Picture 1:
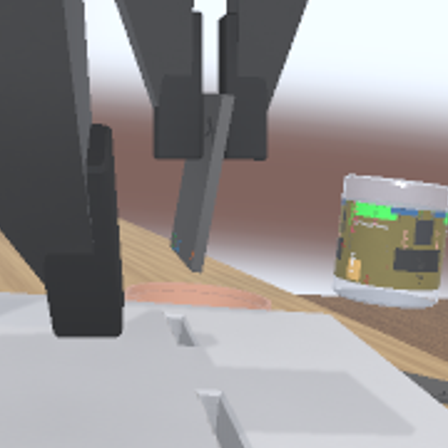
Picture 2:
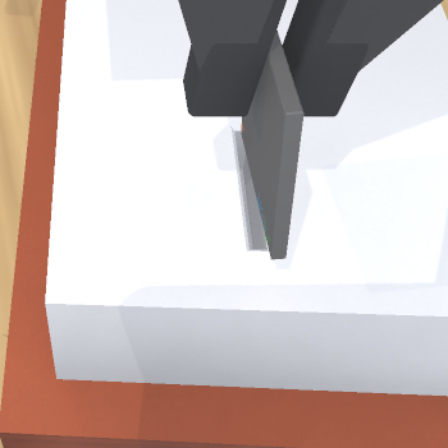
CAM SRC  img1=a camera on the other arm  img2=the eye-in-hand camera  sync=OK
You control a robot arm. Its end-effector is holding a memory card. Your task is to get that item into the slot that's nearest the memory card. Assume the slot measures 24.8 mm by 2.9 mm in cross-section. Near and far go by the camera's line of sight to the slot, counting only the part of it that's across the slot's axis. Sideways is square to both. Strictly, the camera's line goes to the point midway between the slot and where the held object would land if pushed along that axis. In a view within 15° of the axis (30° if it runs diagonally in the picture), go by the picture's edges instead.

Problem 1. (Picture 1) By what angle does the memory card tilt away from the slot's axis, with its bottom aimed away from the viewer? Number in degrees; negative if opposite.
2
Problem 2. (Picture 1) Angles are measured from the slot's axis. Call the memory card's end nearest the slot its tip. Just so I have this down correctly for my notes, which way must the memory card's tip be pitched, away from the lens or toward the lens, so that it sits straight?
Toward
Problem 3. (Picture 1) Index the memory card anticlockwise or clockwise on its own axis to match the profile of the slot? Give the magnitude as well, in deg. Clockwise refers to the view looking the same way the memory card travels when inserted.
4° clockwise
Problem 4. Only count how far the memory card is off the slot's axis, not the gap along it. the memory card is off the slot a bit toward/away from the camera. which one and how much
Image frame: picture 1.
away, 9 mm
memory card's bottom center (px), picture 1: (184, 259)
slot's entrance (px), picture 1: (180, 328)
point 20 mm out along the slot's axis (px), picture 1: (190, 220)
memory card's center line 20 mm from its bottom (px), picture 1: (203, 156)
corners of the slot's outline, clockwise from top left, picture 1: (166, 314), (181, 315), (196, 345), (179, 344)
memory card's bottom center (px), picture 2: (261, 192)
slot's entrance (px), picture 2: (250, 184)
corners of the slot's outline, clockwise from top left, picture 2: (234, 129), (250, 129), (268, 247), (249, 247)
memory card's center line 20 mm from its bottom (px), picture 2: (268, 106)
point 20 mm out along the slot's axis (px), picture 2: (266, 111)
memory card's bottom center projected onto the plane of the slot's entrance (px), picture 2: (252, 231)
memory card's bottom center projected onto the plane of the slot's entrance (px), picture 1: (179, 318)
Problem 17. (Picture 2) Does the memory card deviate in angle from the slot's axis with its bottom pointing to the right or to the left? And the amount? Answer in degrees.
5° right
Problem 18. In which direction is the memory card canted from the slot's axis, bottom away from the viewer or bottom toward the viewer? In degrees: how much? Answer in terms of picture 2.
1° toward
